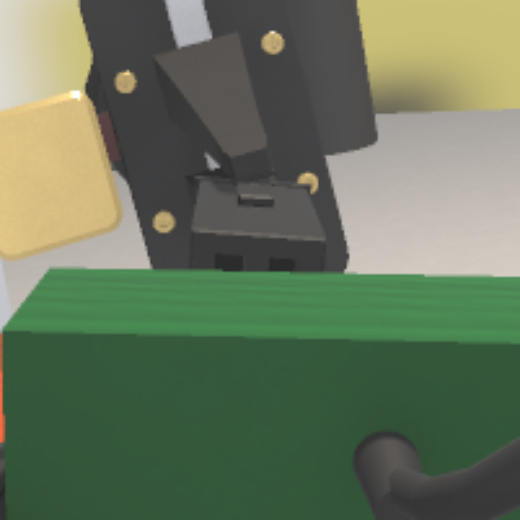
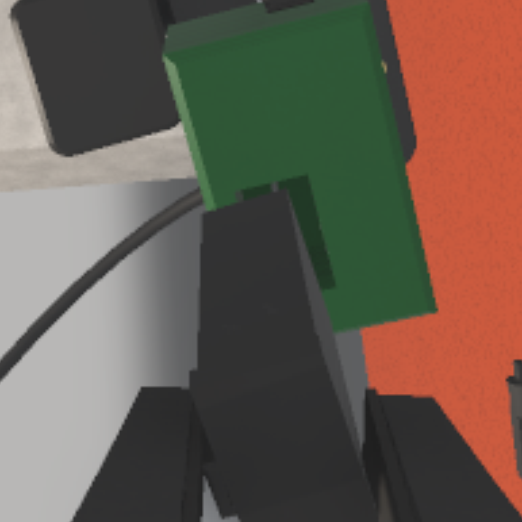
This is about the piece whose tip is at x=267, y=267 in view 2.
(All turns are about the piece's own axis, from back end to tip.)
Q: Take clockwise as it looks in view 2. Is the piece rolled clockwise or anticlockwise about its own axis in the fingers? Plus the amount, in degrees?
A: 18.3° anticlockwise
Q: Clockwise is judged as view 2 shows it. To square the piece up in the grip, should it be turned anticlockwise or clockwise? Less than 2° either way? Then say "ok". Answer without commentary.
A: clockwise
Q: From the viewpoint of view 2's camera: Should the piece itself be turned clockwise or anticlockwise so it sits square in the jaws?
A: clockwise
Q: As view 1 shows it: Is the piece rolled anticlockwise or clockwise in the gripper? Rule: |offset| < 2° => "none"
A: clockwise
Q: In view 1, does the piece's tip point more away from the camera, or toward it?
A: toward
